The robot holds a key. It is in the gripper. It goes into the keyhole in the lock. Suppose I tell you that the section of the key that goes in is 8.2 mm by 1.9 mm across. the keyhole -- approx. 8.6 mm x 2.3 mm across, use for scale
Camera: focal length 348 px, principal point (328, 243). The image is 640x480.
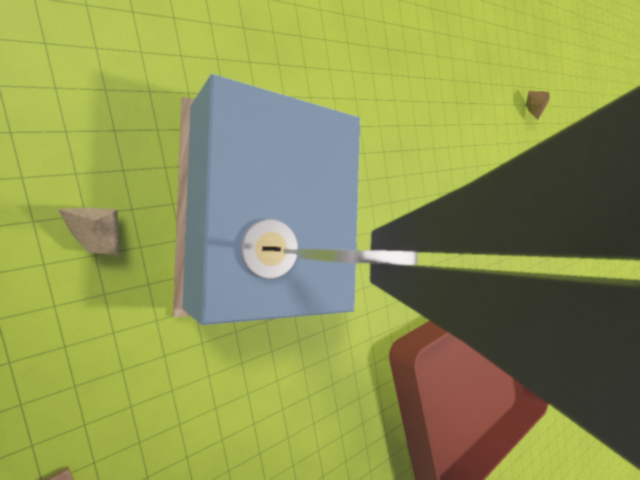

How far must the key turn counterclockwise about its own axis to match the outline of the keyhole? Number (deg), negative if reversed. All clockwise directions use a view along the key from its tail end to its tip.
0
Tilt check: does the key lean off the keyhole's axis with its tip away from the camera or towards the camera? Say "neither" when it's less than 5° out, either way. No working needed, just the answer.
neither
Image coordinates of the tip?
(286, 251)
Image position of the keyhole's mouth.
(271, 248)
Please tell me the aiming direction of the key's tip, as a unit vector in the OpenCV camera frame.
[-0.55, -0.01, 0.84]
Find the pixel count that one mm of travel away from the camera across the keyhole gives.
2.3
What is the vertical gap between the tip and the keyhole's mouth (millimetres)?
11.6 mm
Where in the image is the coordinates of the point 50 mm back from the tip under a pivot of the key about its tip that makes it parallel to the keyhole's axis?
(370, 255)
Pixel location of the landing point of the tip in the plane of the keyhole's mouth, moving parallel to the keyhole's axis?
(273, 250)
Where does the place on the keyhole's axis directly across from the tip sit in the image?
(284, 249)
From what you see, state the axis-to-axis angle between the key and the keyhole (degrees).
0°
